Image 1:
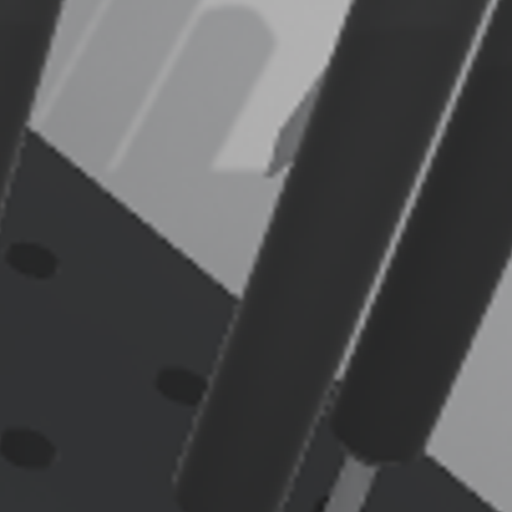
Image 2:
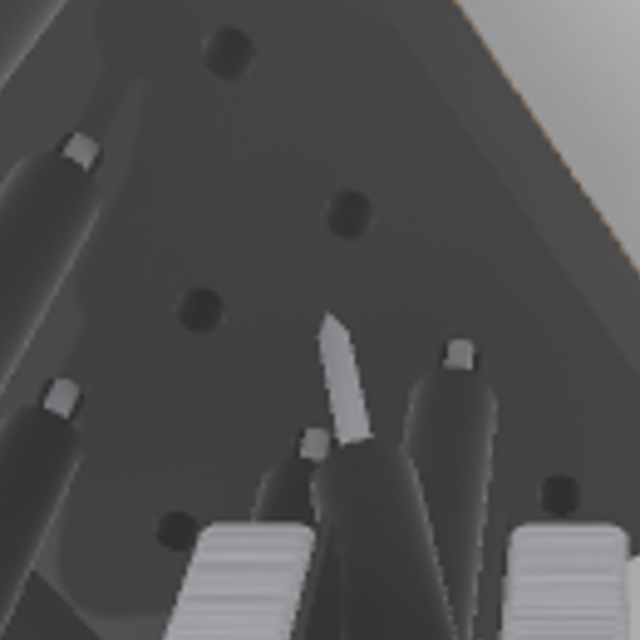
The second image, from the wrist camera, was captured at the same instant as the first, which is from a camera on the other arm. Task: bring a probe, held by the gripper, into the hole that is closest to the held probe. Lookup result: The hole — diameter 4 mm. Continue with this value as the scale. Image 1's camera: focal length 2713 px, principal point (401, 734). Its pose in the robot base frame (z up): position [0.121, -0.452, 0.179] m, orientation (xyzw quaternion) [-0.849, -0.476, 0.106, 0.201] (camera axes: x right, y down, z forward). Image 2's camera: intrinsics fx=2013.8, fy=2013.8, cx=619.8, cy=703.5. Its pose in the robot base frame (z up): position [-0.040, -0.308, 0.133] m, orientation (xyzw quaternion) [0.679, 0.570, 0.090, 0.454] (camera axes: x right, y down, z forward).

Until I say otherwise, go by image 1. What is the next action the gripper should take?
Swing the probe's rear end 14 degrees left, pivoting on its leading end. Then guide it straight in.
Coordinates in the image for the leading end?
(267, 176)
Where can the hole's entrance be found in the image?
(181, 385)
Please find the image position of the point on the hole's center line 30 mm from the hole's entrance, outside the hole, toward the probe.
(321, 2)
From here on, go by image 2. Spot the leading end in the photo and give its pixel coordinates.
(329, 315)
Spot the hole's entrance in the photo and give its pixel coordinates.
(349, 215)
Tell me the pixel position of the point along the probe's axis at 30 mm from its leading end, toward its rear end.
(382, 566)
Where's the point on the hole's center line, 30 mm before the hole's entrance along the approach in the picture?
(299, 390)
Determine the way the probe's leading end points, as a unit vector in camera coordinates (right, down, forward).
[-0.21, -0.65, 0.73]
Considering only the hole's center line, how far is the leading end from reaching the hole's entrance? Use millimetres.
17.5 mm
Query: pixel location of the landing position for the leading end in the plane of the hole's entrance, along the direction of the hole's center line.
(355, 219)
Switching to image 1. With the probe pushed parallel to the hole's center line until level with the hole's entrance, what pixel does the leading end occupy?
(189, 390)
